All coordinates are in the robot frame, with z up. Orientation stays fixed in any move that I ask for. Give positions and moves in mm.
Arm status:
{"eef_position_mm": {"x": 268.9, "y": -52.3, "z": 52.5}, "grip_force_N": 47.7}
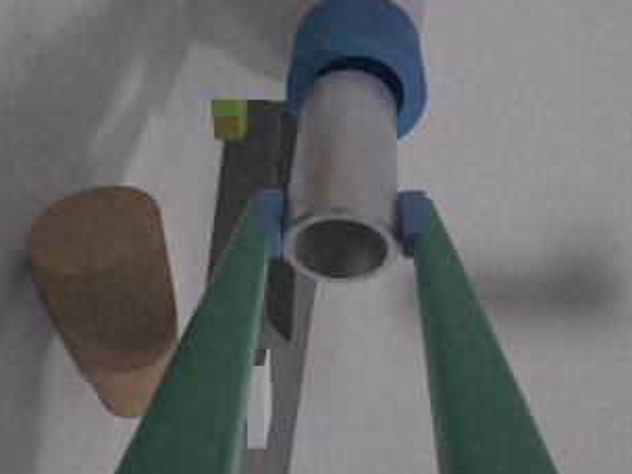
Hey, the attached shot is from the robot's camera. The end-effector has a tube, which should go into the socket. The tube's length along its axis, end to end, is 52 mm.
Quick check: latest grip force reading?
47.7 N
